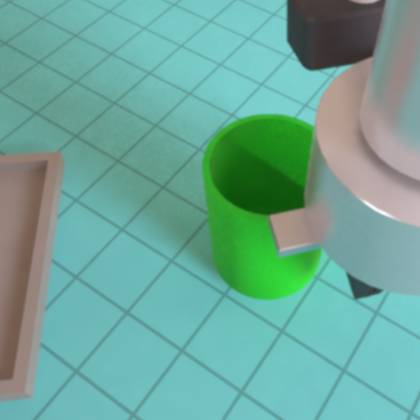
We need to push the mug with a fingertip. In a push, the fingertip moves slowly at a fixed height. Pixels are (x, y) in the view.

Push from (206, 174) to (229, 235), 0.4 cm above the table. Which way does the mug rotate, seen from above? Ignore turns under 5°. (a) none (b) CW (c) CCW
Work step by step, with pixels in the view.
In the view, it goes mostly down.
The center of mass is at (277, 211). Projected to the push's height, it's at (275, 240).
The push's line passes left of the center of mass.
Pushing down, left of the center of mass, turns it counterclockwise.
Answer: c
